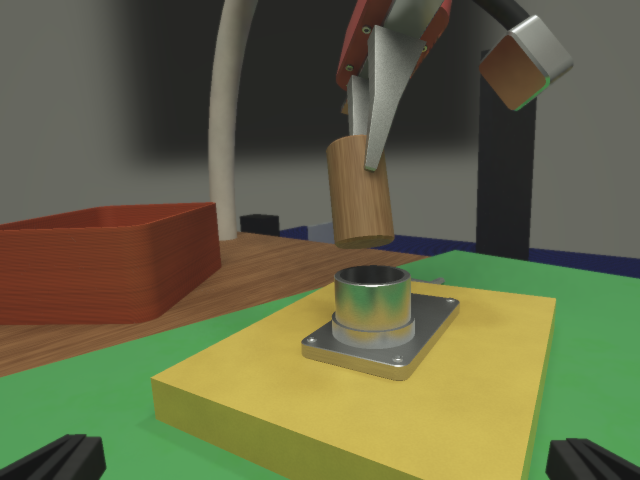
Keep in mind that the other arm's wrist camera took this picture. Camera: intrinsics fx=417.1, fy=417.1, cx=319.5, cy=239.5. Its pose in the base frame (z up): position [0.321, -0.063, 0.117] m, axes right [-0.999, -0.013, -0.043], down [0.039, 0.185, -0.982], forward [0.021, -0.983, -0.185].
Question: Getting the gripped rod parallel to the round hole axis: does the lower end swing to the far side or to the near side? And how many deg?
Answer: 20.9 deg to the far side
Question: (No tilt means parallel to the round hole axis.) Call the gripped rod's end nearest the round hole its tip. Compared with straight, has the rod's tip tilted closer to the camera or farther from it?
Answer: Closer to the camera.
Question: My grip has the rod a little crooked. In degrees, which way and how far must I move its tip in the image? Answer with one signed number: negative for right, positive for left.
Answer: 4.7°
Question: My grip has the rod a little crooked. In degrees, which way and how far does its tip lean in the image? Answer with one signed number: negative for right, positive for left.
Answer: -4.7°
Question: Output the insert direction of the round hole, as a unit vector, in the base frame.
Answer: [0.00, 0.00, -1.00]
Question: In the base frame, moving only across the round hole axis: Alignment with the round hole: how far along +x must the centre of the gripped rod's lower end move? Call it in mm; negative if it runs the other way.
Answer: -2.9
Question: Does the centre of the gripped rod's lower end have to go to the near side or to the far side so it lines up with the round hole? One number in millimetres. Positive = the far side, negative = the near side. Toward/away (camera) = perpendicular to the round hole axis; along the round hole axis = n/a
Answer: -3.7
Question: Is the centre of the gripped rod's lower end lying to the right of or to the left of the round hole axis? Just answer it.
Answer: Left
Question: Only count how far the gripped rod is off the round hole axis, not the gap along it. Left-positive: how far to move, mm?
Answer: -3.3 mm
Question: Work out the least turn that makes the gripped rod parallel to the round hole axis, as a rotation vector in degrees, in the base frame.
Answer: [-21, -3, 0]
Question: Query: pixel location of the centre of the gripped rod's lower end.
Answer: (364, 244)
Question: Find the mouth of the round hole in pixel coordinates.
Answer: (371, 274)
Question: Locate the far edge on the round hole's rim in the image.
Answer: (371, 266)
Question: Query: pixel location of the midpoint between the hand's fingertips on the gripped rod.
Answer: (359, 181)
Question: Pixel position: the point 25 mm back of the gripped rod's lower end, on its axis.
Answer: (359, 197)
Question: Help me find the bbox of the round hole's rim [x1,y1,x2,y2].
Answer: [340, 266, 404, 283]
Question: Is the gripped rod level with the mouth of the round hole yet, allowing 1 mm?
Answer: No
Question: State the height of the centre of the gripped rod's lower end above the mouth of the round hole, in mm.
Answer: 15.0
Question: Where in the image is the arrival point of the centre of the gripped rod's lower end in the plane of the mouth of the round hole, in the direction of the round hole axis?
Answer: (365, 272)
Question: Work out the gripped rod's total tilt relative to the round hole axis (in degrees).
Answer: 21.4
